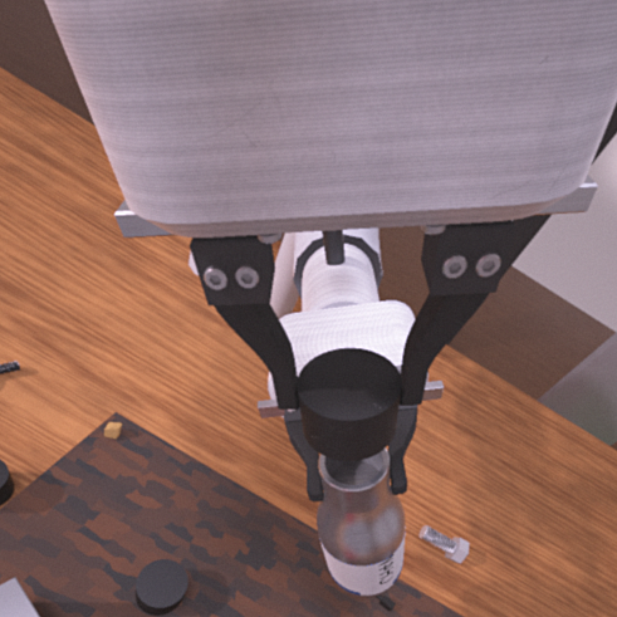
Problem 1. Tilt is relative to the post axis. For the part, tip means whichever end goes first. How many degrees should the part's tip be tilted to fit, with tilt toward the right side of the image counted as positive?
4°
